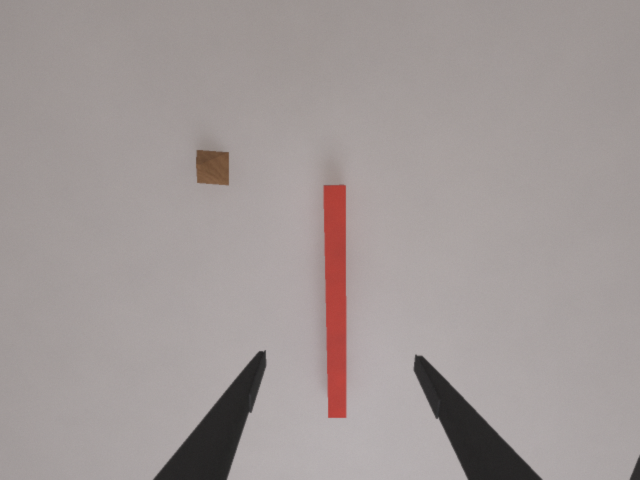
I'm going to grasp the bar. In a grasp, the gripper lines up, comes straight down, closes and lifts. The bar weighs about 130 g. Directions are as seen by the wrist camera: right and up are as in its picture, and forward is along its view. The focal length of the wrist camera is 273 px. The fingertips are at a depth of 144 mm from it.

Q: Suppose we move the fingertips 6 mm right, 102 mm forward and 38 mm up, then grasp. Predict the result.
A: The fingers miss it, and close on air.

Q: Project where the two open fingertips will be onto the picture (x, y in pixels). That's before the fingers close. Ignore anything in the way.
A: (295, 267) and (382, 269)

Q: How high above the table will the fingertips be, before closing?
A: 34 mm

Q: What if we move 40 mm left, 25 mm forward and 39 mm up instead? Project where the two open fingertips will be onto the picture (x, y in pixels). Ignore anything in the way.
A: (210, 277) and (336, 280)

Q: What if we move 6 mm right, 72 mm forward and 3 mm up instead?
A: (291, 314) and (390, 317)

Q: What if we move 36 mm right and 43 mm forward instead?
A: (330, 331) and (444, 334)

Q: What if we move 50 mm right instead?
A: (361, 357) and (509, 362)

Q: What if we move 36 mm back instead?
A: (248, 395) and (445, 401)

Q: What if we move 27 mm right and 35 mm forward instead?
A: (317, 334) and (436, 338)

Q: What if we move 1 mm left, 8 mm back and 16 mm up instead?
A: (261, 333) and (418, 338)

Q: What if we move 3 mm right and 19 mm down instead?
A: (271, 394) and (418, 399)
